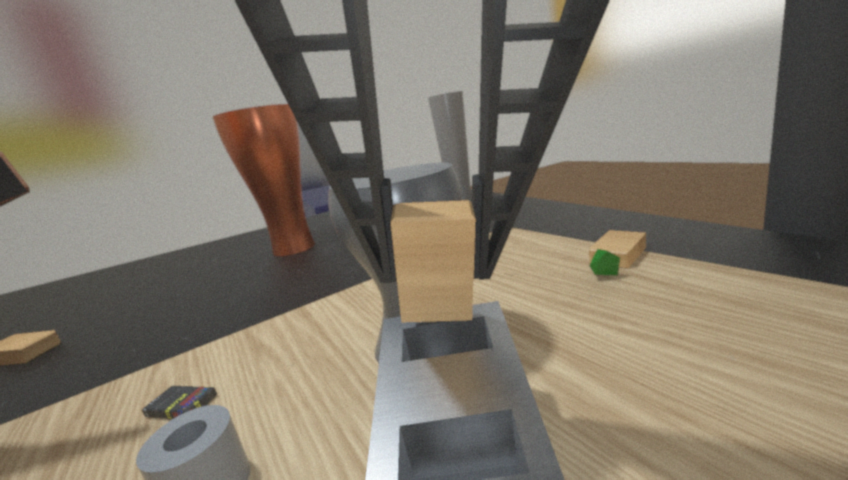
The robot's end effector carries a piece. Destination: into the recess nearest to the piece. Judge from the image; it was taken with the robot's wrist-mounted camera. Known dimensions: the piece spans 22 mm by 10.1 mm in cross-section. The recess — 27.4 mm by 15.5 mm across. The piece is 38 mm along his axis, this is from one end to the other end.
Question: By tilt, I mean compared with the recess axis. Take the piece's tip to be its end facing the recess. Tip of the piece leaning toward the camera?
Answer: No
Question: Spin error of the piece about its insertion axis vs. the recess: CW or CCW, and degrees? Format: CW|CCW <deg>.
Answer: CW 3
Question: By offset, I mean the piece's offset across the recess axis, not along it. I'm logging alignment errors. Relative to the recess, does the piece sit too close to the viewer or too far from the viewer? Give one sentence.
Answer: It sits too far from the viewer.
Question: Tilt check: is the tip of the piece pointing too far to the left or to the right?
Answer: left
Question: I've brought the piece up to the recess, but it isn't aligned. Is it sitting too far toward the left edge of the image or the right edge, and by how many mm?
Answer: The left edge, 1.2 mm
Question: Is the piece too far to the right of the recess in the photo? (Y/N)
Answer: N
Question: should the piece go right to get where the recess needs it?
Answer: yes
